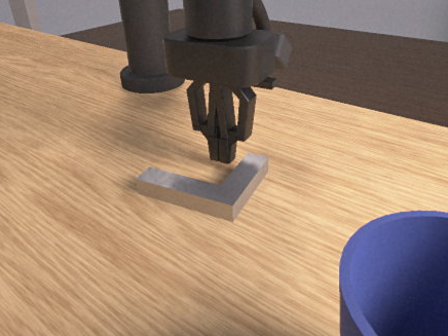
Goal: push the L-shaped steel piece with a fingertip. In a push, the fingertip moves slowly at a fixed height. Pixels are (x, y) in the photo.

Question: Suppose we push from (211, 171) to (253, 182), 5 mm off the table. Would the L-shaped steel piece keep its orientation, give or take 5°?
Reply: No.

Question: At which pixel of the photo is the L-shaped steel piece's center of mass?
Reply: (211, 186)
